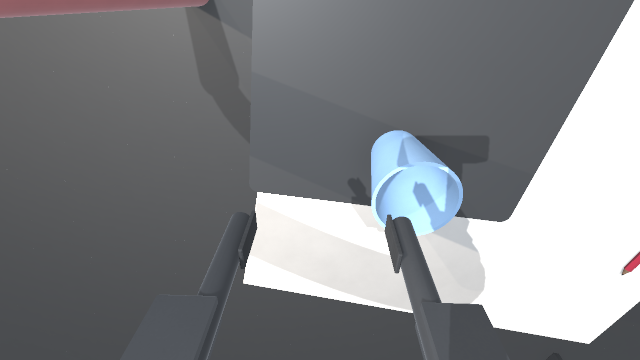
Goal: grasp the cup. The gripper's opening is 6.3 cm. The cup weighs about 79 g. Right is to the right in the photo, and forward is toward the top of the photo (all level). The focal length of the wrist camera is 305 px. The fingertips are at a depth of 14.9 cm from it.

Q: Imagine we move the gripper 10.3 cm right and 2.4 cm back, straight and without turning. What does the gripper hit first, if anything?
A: Nothing
